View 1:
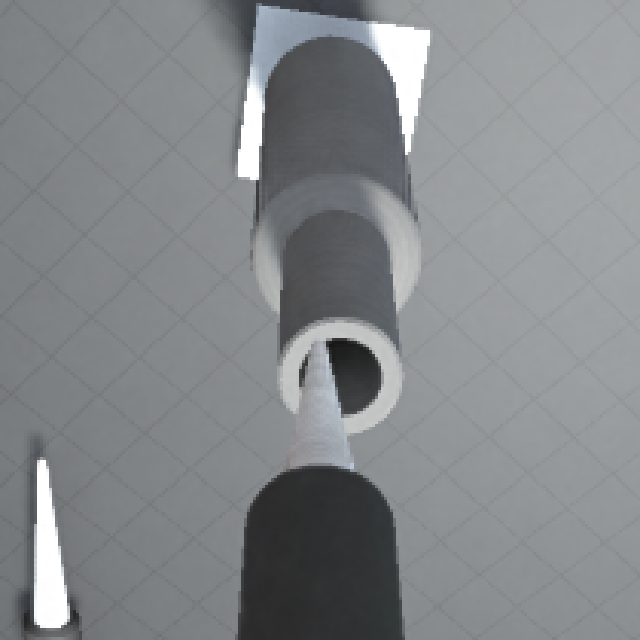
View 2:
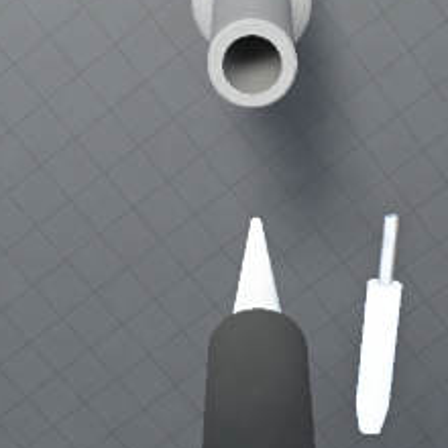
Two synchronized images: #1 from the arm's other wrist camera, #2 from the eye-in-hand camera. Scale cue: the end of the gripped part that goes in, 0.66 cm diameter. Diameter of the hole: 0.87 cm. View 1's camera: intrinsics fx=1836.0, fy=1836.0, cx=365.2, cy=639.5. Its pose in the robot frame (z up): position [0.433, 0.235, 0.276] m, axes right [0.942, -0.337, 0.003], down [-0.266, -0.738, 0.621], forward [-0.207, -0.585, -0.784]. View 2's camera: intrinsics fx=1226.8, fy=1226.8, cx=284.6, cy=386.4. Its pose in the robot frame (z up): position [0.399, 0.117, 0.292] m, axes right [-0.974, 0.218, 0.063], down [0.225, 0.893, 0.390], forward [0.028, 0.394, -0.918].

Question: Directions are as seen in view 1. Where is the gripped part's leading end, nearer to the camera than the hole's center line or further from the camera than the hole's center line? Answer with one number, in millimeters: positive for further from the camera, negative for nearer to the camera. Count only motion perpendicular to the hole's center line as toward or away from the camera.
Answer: -13.6

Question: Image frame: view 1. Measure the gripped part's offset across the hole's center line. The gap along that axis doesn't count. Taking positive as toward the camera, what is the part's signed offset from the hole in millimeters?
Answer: +13.6 mm

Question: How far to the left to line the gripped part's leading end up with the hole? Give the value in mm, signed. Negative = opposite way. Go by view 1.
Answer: -2.0
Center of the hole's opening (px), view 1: (340, 378)
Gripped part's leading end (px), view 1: (318, 347)
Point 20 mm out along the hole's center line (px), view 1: (343, 460)
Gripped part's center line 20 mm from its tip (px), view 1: (319, 442)
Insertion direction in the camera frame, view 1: [-0.02, -0.51, 0.86]
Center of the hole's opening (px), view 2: (252, 64)
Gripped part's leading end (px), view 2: (256, 222)
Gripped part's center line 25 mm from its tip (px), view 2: (257, 307)
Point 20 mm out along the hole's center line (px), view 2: (252, 108)
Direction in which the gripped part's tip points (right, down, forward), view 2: [-0.02, -0.51, 0.86]
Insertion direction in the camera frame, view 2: [-0.02, -0.51, 0.86]
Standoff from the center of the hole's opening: 25.7 mm
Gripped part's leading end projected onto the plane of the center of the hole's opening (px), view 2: (255, 155)
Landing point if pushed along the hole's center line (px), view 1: (318, 251)
